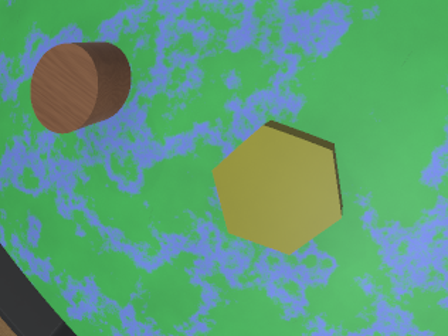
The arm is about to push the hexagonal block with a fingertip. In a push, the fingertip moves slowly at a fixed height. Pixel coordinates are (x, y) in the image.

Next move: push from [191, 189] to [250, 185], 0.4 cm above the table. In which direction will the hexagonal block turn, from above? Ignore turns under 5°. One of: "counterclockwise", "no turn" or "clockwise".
no turn
